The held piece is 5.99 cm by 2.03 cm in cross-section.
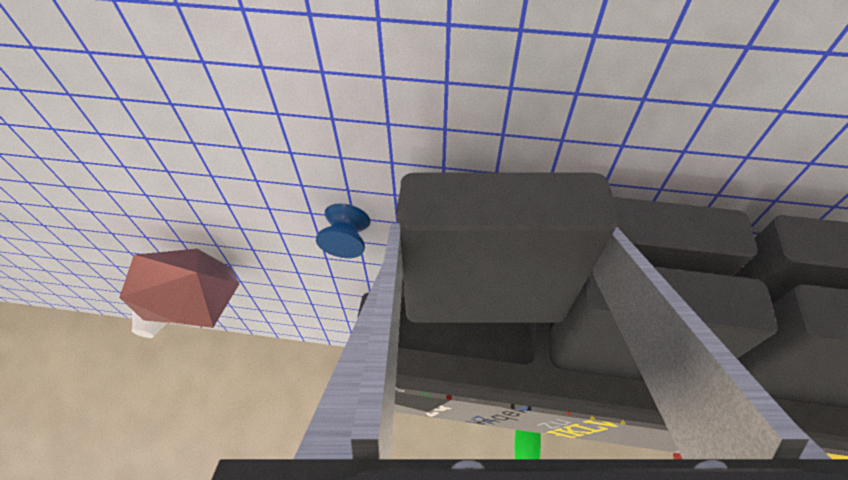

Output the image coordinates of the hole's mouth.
(461, 329)
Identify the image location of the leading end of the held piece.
(484, 298)
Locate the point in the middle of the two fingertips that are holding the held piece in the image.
(497, 240)
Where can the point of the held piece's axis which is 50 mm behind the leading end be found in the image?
(501, 224)
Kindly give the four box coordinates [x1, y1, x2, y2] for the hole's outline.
[387, 298, 536, 363]
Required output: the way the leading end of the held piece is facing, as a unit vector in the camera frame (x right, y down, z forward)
[0.00, 0.55, 0.84]
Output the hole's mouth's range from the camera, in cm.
21.7 cm
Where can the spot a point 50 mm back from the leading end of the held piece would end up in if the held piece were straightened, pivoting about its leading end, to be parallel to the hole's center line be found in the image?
(501, 224)
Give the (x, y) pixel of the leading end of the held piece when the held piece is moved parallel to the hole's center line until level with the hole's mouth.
(478, 326)
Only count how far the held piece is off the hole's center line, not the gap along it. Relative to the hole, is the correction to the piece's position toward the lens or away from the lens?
Toward the lens
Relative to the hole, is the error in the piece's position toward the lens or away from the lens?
Away from the lens
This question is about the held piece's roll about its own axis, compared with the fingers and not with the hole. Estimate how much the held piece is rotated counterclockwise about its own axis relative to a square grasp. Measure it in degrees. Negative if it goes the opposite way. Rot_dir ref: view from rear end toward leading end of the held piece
0
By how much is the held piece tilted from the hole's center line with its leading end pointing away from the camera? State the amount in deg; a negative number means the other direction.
0
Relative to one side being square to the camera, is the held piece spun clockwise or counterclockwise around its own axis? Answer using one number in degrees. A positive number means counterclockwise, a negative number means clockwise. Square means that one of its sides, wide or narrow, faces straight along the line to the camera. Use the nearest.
15
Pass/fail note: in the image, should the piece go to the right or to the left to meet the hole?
To the left
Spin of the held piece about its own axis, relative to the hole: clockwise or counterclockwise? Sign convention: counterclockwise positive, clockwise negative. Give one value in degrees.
8
